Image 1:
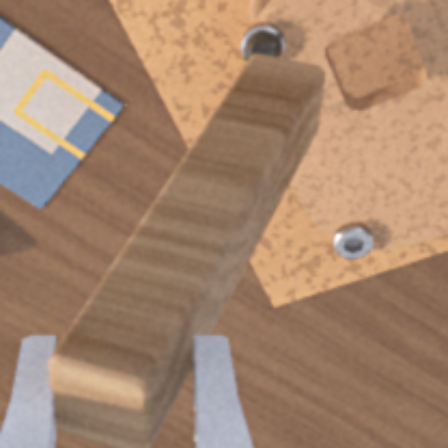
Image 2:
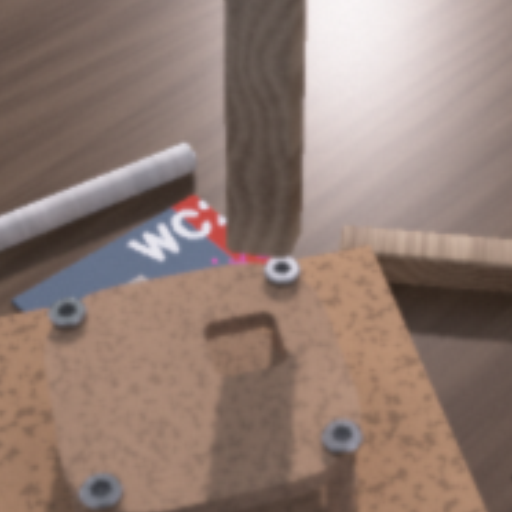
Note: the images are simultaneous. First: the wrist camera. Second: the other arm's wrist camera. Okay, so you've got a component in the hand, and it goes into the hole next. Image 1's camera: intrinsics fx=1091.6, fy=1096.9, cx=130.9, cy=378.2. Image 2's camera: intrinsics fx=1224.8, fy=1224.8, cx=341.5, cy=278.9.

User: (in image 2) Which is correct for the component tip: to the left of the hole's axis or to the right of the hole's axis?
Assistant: right

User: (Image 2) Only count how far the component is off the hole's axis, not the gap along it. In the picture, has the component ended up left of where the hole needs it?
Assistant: No
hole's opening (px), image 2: (245, 343)
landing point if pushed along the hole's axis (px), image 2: (266, 287)

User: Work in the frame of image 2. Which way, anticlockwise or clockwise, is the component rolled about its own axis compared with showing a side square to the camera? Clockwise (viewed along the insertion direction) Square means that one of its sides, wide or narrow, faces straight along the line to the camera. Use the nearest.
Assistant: clockwise
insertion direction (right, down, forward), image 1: [0.11, -0.67, 0.73]
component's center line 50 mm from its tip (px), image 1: (164, 296)
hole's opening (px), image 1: (375, 64)
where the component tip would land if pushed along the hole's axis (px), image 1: (285, 57)
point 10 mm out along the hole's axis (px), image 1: (379, 95)
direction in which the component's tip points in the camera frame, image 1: [0.38, -0.65, 0.66]
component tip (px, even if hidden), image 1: (285, 93)

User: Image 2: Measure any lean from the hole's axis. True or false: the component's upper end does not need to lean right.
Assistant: true

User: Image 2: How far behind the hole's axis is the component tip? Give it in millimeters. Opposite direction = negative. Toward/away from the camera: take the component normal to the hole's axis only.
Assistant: 13.3
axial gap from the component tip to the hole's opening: 11.8 mm

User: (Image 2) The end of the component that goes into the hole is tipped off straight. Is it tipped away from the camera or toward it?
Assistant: toward

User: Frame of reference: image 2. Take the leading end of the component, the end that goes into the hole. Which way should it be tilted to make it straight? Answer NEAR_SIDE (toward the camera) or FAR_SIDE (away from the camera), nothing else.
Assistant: FAR_SIDE
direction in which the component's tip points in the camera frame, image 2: [-0.04, 0.86, 0.51]
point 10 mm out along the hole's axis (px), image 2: (242, 305)
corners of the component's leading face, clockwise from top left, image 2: (243, 225), (299, 232), (286, 260), (228, 252)
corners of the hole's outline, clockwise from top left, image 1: (320, 44), (403, 9), (430, 83), (350, 115)
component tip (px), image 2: (264, 242)

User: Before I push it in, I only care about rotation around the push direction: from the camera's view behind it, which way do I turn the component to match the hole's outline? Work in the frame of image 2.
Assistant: Counterclockwise

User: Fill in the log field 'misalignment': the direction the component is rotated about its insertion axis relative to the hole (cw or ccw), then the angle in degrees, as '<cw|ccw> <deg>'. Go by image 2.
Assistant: cw 28

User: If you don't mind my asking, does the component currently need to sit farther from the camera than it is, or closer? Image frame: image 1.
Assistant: farther

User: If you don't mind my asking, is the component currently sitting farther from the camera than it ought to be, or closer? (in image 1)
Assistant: closer
